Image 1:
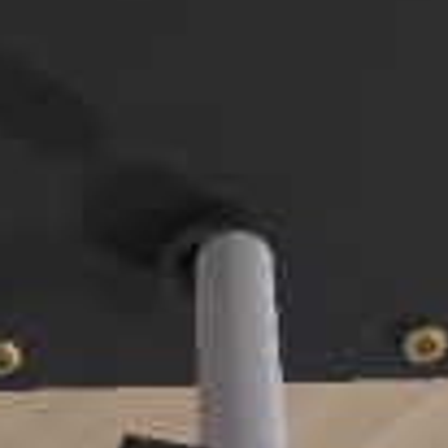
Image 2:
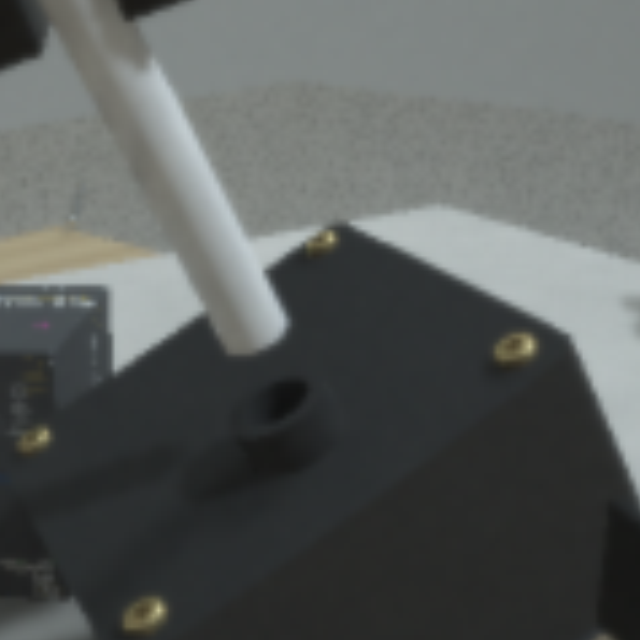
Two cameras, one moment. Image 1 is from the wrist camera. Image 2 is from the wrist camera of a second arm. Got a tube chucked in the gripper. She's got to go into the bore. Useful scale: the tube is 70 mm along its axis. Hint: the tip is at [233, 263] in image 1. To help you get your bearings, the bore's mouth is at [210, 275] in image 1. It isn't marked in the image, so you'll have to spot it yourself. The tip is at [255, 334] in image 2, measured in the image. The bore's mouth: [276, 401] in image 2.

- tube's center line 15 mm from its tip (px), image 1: [237, 352]
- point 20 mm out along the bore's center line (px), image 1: [204, 383]
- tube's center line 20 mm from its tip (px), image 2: [180, 187]
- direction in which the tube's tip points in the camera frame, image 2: [0.46, 0.80, 0.38]
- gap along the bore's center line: 6 mm
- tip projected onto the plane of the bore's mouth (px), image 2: [279, 374]
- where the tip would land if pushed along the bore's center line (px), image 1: [234, 234]

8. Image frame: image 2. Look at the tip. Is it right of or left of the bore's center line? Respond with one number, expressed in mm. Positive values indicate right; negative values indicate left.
2

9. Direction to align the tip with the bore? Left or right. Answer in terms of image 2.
left

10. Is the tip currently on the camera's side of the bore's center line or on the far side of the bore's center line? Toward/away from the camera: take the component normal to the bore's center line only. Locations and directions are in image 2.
far side

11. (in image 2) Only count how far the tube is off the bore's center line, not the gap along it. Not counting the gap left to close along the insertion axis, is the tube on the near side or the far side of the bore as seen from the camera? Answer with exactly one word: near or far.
far

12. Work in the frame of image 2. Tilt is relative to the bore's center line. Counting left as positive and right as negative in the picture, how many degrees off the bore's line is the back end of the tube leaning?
-3°

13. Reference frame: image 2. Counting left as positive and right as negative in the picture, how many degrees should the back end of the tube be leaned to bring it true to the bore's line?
3°

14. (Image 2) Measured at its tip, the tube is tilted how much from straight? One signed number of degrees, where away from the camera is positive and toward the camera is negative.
+3°

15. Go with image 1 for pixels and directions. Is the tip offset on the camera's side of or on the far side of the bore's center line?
camera's side

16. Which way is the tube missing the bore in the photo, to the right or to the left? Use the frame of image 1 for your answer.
It's missing it to the right.
